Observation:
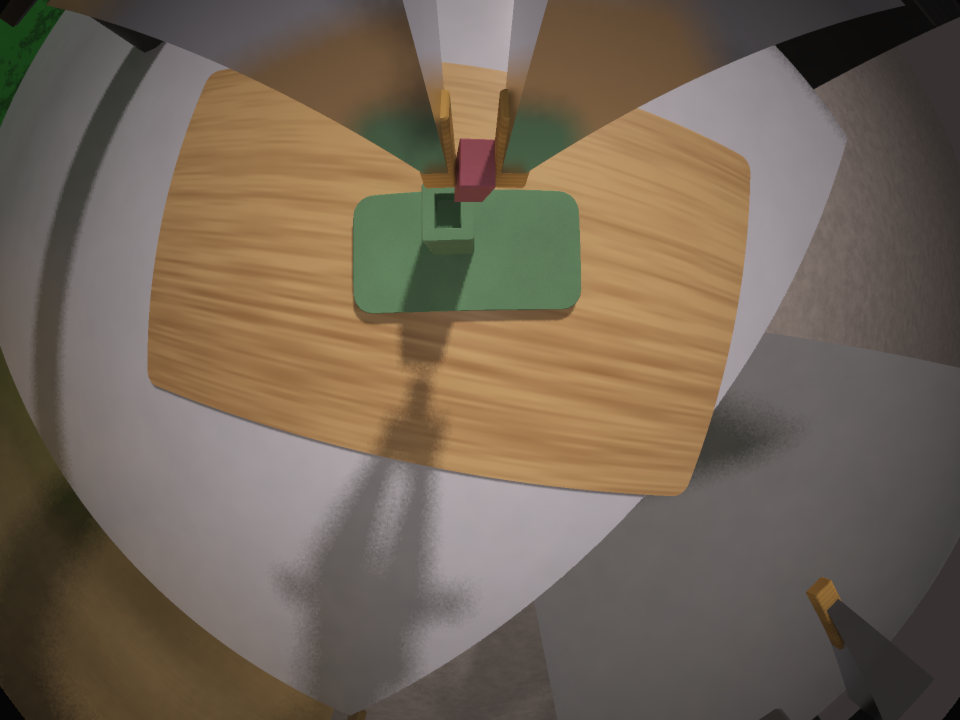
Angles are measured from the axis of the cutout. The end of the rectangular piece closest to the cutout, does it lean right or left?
It leans left.
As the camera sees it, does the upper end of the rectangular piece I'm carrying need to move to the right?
No
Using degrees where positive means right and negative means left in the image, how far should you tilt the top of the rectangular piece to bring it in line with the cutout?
-4°
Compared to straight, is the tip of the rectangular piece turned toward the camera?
No
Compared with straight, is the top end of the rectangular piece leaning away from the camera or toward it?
Toward
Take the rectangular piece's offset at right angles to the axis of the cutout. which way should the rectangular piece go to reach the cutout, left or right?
left
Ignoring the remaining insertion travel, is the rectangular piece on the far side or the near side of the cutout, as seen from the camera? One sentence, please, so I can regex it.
It is on the far side.
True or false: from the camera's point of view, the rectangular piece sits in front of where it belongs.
False
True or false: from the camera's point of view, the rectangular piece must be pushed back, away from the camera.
False
